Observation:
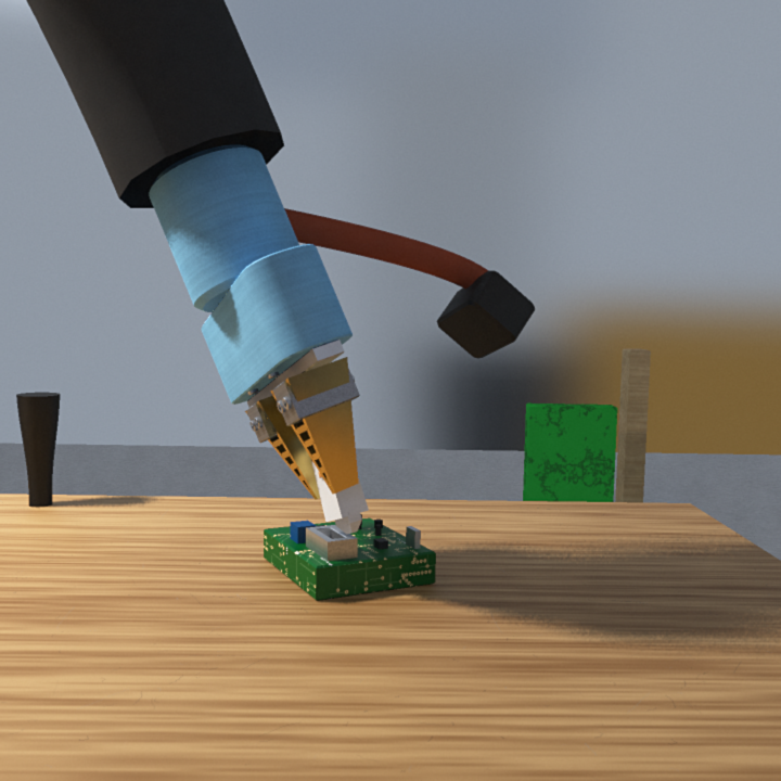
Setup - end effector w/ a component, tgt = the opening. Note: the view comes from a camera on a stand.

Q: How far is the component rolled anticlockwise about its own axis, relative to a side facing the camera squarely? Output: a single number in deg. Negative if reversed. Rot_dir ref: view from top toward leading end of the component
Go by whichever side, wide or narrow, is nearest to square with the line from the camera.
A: 21

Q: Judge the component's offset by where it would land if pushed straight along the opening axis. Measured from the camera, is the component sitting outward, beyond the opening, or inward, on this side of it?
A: Inward

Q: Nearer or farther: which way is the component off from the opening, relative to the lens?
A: Nearer

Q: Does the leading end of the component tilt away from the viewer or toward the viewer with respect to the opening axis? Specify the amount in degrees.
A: toward, 13°

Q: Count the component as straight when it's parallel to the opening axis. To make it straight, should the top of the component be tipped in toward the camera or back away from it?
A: It should be tipped 13 degrees in toward the camera.

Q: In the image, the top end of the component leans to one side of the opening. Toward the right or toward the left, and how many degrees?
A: Toward the left, 16°

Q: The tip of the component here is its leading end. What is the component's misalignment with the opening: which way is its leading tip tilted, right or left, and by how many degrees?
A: Right, 16 degrees

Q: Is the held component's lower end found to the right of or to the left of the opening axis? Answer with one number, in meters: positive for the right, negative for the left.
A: 0.009

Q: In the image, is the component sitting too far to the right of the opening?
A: Yes

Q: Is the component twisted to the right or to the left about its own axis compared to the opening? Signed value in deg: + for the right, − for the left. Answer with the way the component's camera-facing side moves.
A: -2

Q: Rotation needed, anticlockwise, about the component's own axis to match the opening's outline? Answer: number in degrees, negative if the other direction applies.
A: 2
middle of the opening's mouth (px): [331, 533]
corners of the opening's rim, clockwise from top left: [316, 529], [330, 527], [346, 537], [332, 538]
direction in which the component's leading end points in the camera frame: [0.27, 0.96, -0.10]
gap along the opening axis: 0.002 m
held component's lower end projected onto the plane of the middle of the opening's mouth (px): [351, 537]
